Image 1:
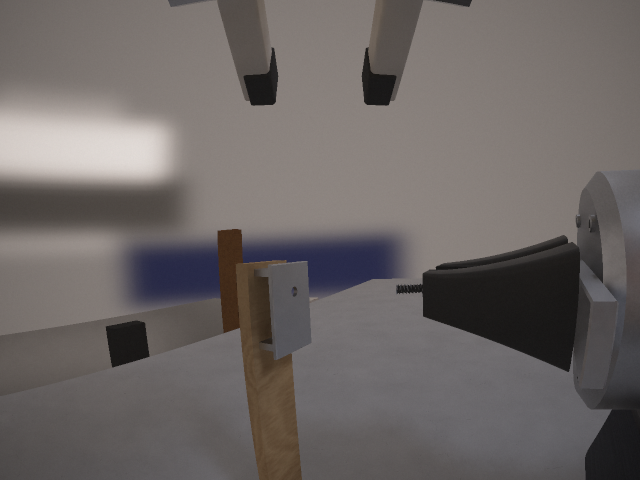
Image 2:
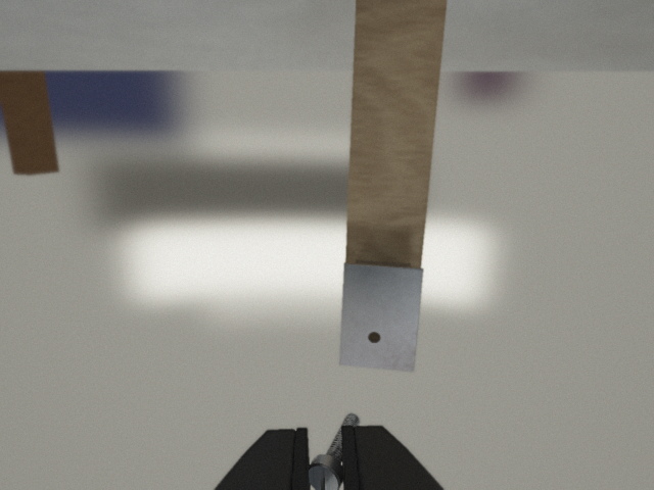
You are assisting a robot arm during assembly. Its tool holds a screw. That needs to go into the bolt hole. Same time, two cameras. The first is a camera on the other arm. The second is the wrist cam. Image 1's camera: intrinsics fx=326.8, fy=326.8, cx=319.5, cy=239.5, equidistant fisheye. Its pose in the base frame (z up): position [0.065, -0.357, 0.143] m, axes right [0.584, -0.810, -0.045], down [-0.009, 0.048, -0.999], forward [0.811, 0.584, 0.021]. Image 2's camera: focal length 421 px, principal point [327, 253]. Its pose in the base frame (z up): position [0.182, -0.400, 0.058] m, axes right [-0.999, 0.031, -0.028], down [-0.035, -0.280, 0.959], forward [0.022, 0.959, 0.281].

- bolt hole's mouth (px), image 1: [294, 291]
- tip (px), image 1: [396, 289]
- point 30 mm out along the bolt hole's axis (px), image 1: [361, 293]
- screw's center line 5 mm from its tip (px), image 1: [409, 288]
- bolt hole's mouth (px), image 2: [374, 337]
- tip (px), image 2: [353, 419]
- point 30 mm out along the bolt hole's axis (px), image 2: [371, 388]
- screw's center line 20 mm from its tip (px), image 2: [323, 479]
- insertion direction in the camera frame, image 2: [0.13, -0.28, 0.95]
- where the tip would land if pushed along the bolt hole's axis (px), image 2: [362, 339]
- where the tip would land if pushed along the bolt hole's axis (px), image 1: [299, 287]

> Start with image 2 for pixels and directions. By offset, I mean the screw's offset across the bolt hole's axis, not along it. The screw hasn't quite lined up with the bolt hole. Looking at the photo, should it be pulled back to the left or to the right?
It should be pulled back to the right.

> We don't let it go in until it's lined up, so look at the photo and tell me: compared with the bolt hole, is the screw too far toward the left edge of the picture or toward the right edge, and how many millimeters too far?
Toward the left edge, 4.1 mm

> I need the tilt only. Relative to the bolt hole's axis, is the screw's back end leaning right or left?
left

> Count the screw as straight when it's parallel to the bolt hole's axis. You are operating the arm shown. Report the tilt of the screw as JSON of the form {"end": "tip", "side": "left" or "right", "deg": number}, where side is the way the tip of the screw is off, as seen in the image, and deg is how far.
{"end": "tip", "side": "right", "deg": 14}

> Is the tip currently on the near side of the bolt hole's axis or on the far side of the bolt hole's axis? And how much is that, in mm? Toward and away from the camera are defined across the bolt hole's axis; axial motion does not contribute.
far side, 1.3 mm

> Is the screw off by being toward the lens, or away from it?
Away from the lens, 1.3 mm.
